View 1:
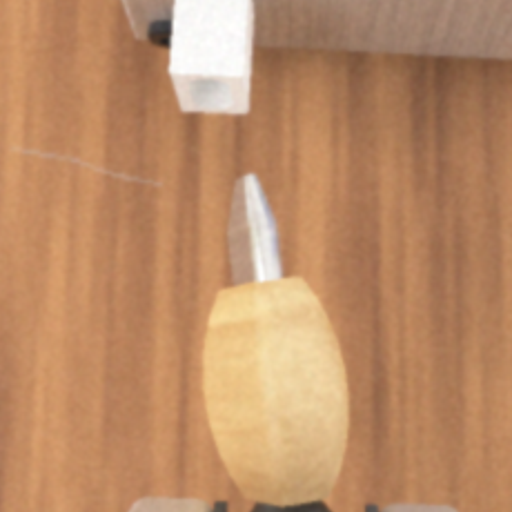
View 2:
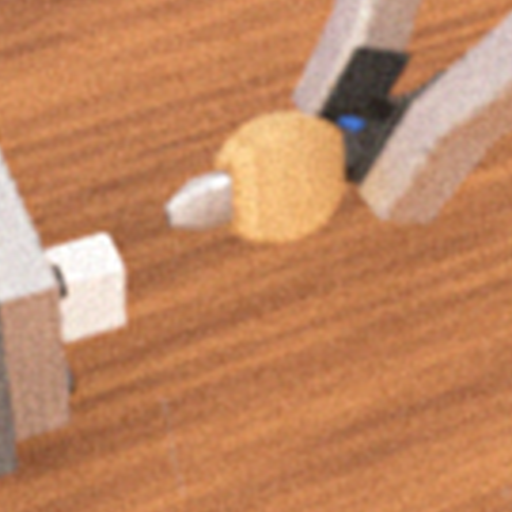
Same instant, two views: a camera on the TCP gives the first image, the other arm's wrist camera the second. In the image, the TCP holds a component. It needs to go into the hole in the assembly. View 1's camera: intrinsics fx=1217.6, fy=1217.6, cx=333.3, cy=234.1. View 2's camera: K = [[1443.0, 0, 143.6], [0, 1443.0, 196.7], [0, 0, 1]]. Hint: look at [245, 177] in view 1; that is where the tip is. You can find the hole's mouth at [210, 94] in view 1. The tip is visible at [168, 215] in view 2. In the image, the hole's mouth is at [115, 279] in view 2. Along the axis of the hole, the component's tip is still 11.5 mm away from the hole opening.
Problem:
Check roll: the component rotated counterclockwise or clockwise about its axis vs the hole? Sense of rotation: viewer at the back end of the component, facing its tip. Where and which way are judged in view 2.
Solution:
clockwise
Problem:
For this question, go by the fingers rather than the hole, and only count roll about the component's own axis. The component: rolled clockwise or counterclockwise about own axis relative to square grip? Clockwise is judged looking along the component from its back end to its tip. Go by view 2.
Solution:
clockwise
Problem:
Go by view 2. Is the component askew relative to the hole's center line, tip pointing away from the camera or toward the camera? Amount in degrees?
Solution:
toward, 11.9°
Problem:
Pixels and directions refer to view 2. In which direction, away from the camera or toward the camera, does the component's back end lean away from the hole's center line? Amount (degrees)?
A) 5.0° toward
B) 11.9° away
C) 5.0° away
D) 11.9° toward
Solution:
B
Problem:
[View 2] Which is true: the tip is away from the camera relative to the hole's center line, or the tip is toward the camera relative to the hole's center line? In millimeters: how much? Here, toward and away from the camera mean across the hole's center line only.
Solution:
toward, 1 mm
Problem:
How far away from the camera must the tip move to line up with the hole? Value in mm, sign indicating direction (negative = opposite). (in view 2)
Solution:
1
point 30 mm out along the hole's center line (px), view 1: [193, 347]
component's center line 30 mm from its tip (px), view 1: [279, 448]
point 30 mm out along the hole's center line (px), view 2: [277, 232]
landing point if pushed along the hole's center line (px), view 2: [104, 233]
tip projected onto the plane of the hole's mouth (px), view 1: [251, 79]
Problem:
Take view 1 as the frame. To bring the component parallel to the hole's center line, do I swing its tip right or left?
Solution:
right
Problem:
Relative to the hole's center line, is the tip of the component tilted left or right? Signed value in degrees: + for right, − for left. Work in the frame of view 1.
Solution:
-10.6
